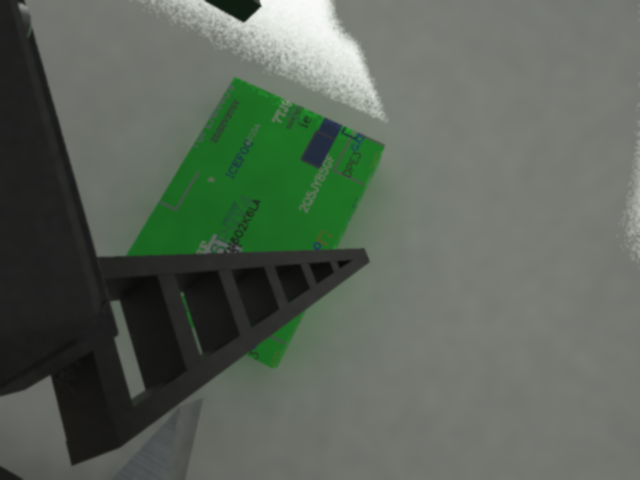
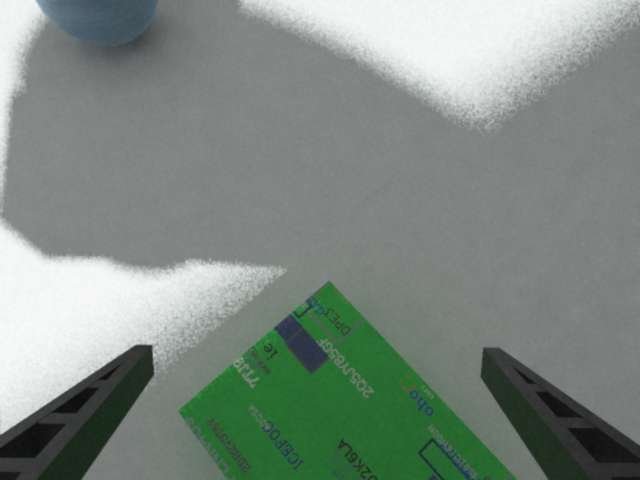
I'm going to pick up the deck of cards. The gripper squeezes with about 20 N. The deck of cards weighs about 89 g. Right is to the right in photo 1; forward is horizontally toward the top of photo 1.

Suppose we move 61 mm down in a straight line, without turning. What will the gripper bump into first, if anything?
The deck of cards
